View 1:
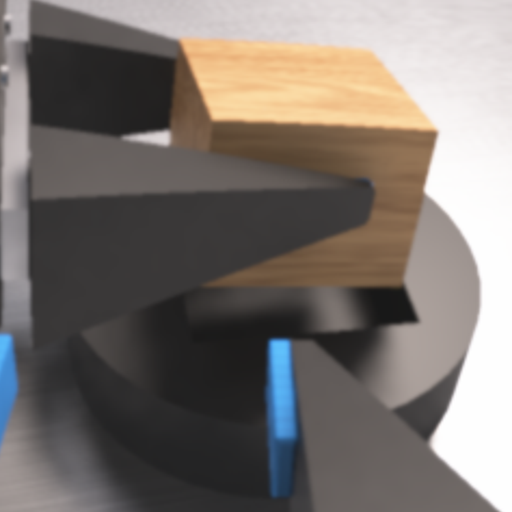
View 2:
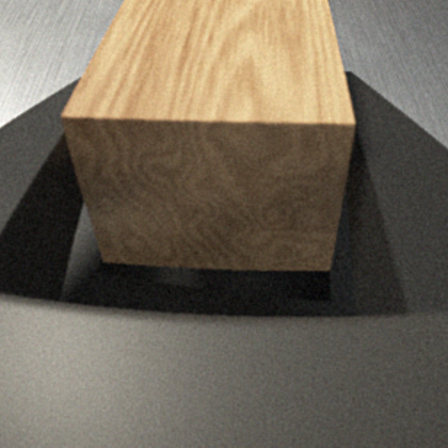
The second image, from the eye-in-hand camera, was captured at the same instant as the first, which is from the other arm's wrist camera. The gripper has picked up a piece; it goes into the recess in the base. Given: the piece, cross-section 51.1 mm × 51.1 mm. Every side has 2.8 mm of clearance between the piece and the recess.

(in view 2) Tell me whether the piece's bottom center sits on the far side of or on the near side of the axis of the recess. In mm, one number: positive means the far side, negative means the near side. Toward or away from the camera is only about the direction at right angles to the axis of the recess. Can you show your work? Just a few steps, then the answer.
View 2: bottom at (222, 188), recess at (224, 197)
View 1: bottom at (277, 231), recess at (285, 253)
Let g be the gap along the axis, d the offset away from view 2's camera, and s the offset to the right in view 2
s ≈ -0.9 mm
In view 2 it looks 2.2 mm out along the axis: 0.62 g + 0.79 d = 2.2
In view 1 it looks -2.8 mm across the axis (right is positive): 0.98 d + 0.19 s = -2.8
Solving: g = 7.0 mm, d = -2.7 mm
Final answer: -2.7
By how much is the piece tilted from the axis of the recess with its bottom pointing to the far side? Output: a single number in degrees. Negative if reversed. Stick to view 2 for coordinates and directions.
-5
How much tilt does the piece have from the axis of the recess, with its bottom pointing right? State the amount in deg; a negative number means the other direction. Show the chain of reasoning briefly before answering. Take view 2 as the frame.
Bottom at (222, 188)
30 mm back along its center line: (218, 92)
If it were straight, that would be at (240, 102)
The difference has a component of 24.7 px left
At about 4.58 px/mm, that's 24.7 / 4.58 = 5.4 mm
Its top leans asin(5.4 / 30) = 10° that way, so its bottom points right
Final answer: 10
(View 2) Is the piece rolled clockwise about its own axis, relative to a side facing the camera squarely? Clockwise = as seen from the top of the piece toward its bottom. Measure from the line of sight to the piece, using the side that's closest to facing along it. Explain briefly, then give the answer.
Across its bottom, its midline runs from (125, 184) to (322, 190)
Square to the camera, that would run from (124, 192) to (320, 183)
So it's rolled about 6° clockwise
Final answer: Yes
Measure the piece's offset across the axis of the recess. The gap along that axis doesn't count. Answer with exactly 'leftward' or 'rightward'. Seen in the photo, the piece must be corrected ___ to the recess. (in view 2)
rightward
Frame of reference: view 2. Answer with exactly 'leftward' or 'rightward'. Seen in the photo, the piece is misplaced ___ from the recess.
leftward
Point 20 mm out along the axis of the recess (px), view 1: (292, 193)
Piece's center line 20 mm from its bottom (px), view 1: (288, 161)
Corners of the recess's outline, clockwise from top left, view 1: (164, 193), (362, 181), (420, 323), (192, 343)
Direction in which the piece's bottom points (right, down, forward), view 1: [-0.10, 0.77, 0.63]
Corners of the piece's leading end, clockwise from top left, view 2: (143, 124), (315, 128), (329, 271), (103, 262)
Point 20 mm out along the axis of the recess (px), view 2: (235, 147)
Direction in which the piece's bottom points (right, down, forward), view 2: [-0.01, 0.82, 0.58]
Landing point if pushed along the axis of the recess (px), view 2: (219, 204)
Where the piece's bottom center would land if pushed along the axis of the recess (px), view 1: (275, 251)
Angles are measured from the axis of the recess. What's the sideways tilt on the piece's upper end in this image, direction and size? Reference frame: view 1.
Right, 3°
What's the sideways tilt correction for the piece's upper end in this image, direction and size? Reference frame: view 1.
Left, 3°
